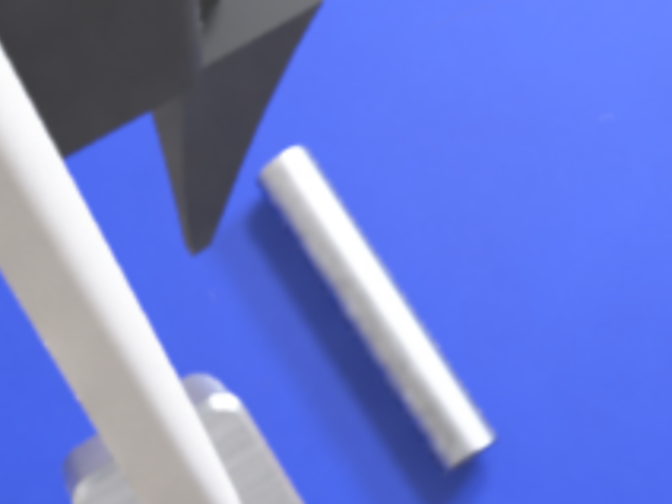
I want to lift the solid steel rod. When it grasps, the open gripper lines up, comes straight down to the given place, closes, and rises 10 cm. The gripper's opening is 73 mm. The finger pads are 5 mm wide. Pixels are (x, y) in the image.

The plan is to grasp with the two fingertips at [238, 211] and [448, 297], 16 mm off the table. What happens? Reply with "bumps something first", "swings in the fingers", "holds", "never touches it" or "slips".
slips
